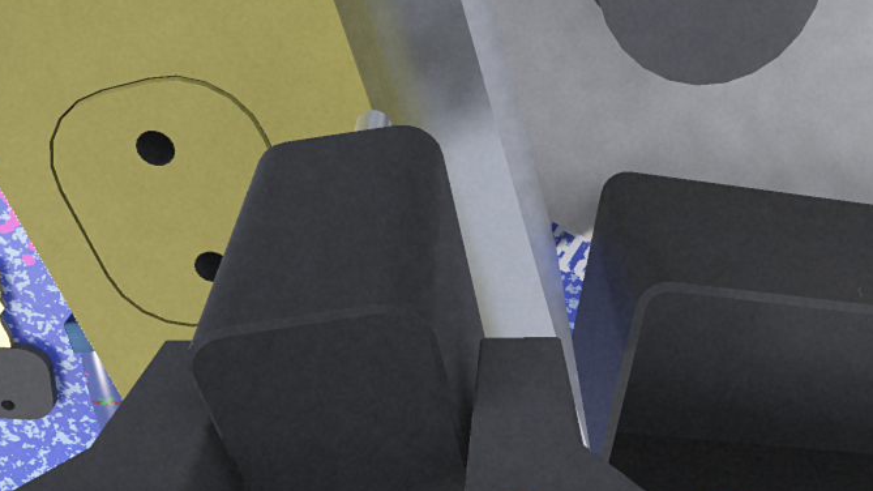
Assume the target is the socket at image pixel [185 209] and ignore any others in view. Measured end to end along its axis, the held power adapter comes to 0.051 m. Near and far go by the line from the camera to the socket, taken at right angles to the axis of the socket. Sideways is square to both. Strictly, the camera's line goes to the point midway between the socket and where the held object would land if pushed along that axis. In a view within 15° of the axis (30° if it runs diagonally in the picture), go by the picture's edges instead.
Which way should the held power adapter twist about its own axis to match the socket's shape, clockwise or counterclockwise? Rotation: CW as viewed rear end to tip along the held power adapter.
Counterclockwise

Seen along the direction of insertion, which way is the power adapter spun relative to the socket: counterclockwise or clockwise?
It's spun clockwise.

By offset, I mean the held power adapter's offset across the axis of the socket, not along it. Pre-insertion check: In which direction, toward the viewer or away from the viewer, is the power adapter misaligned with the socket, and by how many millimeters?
Toward the viewer, 20.2 mm

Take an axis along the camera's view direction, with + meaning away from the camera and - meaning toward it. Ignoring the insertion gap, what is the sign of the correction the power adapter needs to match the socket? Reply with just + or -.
+

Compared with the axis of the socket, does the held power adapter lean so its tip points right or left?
Left

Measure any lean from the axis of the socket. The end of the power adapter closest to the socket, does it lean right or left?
It leans left.

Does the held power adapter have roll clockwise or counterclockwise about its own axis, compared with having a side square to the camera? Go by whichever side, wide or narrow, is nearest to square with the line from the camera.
Counterclockwise

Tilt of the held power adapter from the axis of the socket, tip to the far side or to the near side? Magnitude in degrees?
Near side, 6.3 deg

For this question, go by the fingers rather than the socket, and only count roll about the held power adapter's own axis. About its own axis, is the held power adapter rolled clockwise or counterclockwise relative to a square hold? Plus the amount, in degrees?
Counterclockwise, 6.4 deg

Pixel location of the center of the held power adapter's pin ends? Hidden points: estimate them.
x=391, y=188

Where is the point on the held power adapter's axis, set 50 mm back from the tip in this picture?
x=357, y=464

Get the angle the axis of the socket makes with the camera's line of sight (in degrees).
28.9 deg

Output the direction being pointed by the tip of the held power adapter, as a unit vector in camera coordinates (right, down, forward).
[-0.10, -0.59, 0.80]

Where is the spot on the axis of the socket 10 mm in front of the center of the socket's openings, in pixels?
x=164, y=240

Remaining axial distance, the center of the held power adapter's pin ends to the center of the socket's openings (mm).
8.9 mm

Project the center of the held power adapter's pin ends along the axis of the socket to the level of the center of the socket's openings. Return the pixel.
x=396, y=164

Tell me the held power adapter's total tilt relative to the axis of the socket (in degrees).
7.5 deg
